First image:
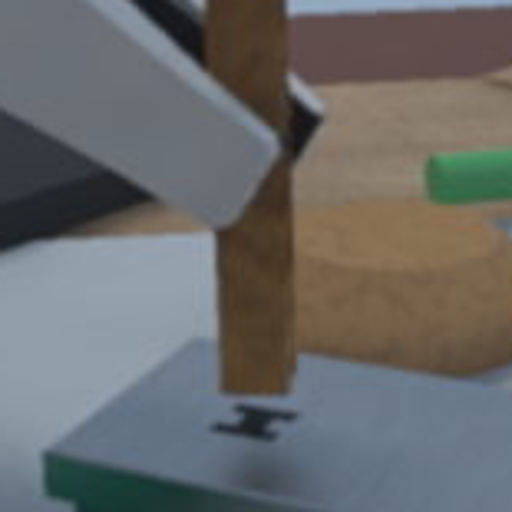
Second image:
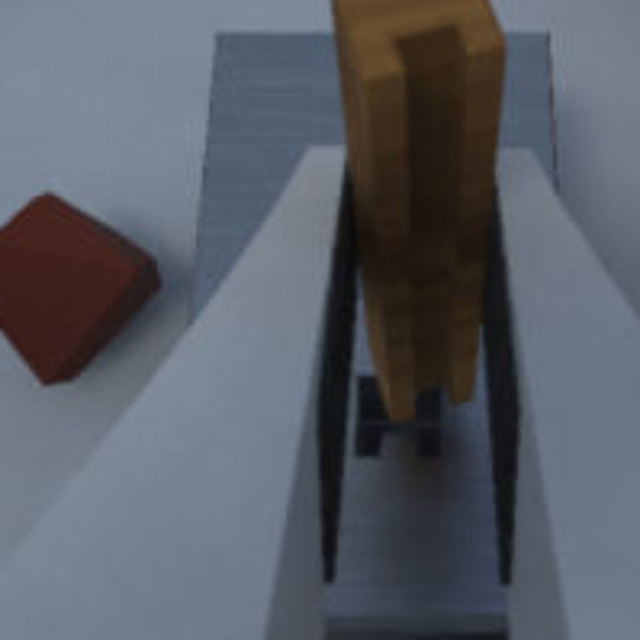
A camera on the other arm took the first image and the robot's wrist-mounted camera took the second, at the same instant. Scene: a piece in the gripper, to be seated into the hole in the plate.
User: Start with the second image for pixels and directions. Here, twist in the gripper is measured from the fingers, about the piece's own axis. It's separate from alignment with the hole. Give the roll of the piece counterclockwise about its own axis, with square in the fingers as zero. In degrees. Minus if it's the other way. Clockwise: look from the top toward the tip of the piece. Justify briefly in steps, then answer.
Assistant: Across its tip, its midline runs from (383, 384) to (457, 363)
Square in the fingers, that would run from (382, 374) to (458, 374)
So it's rolled about 17° counterclockwise
Final answer: 17
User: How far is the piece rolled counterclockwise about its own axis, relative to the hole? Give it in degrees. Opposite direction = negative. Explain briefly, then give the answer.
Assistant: Across its tip, its midline runs from (383, 384) to (457, 363)
Matched to the hole, that would run from (382, 374) to (458, 374)
So it's rolled about 17° counterclockwise
Final answer: 17
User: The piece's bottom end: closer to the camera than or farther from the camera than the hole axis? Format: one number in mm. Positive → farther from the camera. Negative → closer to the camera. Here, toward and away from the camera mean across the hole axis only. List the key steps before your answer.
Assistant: The second image: tip at (420, 374), hole at (399, 415)
The first image: tip at (259, 383), hole at (254, 421)
Let g be the gap along the axis, d the offset away from the second image's camera, and s the offset to the right in the second image
s ≈ 2.5 mm
In the second image it looks 4.4 mm out along the axis: 0.35 g + 0.94 d - 0.02 s = 4.4
In the first image it looks 5.2 mm out along the axis: 0.9 g - 0.18 d - 0.39 s = 5.2
Solving: g = 7.3 mm, d = 2.0 mm
Final answer: 2.0
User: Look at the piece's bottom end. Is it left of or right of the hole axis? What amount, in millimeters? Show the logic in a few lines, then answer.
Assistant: Tip at (420, 374), hole at (399, 415)
Gap along the axis ≈ 7.2 mm
Pushed straight in, it lands at (420, 397)
Its miss has a component of 21.6 px right
Scale that way ≈ 8.62 px/mm
Offset = 21.6 / 8.62 = 2.5 mm
Final answer: right, 2.5 mm
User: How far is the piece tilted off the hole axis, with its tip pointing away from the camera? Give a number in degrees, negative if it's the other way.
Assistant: 1
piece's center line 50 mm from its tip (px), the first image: (247, 29)
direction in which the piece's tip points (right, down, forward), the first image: [0.03, 0.96, 0.27]
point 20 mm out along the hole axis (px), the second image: (396, 346)
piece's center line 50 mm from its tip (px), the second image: (417, 141)
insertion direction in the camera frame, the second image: [0.00, 0.47, 0.88]
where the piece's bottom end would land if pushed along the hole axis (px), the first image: (260, 431)
